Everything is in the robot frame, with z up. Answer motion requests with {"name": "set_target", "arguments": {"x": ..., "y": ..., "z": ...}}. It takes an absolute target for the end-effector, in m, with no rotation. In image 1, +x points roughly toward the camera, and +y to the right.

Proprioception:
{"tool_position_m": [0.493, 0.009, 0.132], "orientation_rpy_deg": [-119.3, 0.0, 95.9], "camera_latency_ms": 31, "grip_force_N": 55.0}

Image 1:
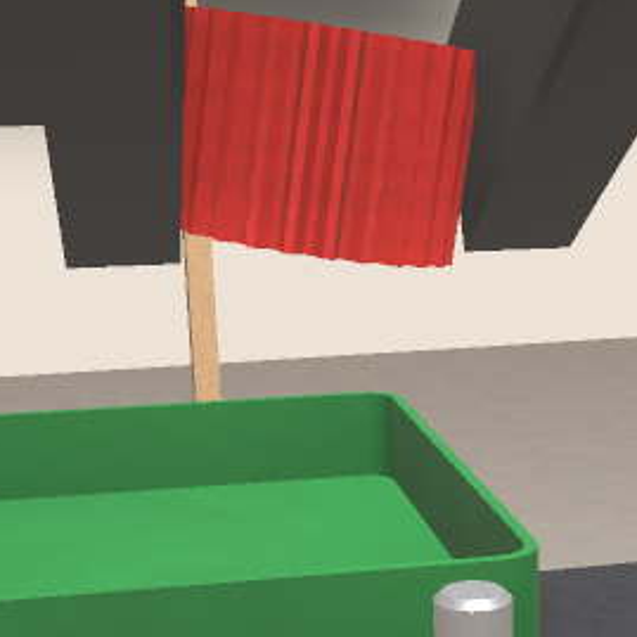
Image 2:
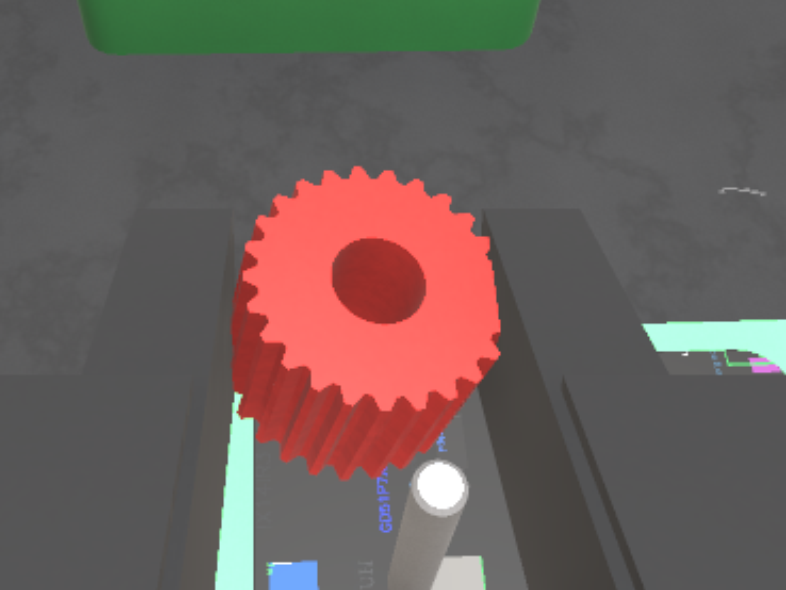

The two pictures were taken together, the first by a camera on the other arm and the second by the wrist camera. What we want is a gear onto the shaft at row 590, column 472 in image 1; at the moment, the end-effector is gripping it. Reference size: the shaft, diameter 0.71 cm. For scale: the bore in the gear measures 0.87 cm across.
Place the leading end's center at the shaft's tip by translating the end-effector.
{"name": "set_target", "arguments": {"x": 0.494, "y": 0.022, "z": 0.101}}

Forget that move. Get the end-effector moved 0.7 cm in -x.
{"name": "set_target", "arguments": {"x": 0.486, "y": 0.009, "z": 0.132}}
